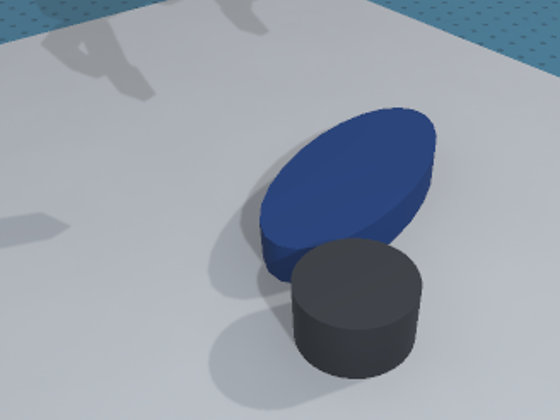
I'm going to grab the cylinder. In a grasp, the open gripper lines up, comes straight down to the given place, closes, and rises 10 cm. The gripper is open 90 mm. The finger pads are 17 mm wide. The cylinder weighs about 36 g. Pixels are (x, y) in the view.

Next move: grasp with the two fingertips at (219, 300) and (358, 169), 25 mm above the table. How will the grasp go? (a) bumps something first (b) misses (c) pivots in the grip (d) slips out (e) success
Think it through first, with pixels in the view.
Way in: clear.
Between the pads: nothing. They close 3 mm to the side of it.
Answer: b
